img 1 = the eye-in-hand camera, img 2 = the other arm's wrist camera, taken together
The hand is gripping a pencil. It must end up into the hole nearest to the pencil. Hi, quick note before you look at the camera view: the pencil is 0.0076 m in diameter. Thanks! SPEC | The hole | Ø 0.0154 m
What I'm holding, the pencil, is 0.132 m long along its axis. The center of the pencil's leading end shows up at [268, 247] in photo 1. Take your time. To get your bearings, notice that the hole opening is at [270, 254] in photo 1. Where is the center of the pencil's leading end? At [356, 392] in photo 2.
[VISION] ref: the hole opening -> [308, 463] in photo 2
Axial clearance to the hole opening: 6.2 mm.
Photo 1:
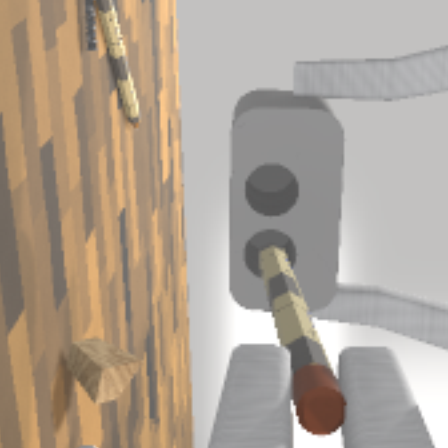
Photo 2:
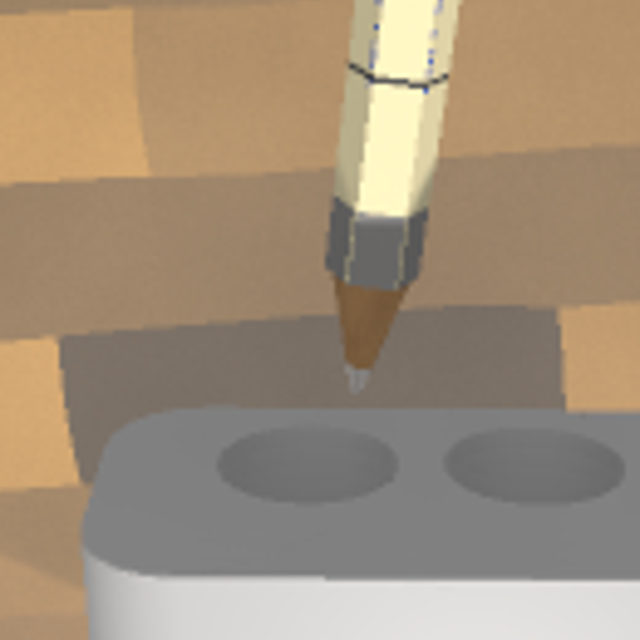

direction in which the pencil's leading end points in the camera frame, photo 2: [-0.13, 0.83, 0.54]
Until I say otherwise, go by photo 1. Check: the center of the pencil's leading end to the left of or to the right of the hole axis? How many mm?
0 mm
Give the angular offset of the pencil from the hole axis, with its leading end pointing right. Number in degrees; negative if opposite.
-3
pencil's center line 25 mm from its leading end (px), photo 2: [395, 91]
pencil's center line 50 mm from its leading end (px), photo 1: [281, 287]
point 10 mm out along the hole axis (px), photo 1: [270, 265]
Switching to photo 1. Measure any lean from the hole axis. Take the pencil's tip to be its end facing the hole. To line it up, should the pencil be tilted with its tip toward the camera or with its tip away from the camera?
Tilt it 6° with its tip toward the camera.
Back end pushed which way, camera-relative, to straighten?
Away from the camera.
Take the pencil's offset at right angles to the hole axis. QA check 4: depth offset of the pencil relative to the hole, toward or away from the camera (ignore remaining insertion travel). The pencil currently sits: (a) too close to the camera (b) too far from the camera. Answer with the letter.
a
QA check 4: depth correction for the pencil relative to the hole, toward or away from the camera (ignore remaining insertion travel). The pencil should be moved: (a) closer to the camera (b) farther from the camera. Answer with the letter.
b
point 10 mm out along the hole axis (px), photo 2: [306, 351]
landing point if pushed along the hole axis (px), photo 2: [355, 460]
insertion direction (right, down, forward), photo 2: [-0.02, 0.86, 0.51]
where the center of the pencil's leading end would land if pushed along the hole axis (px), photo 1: [268, 241]
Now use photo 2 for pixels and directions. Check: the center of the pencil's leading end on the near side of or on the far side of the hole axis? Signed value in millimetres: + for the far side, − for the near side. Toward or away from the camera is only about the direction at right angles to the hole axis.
1
